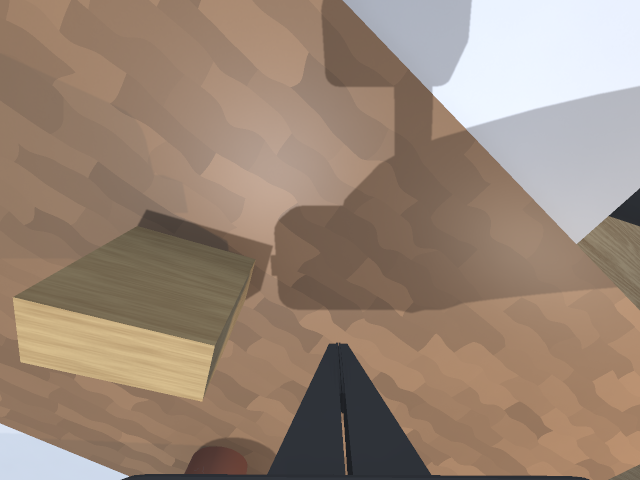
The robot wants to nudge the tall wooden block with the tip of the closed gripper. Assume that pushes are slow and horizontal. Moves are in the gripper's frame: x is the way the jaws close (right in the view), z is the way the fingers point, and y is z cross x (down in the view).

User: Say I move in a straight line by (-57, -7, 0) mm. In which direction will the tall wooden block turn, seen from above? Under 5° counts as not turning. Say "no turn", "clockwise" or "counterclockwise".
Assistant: no turn
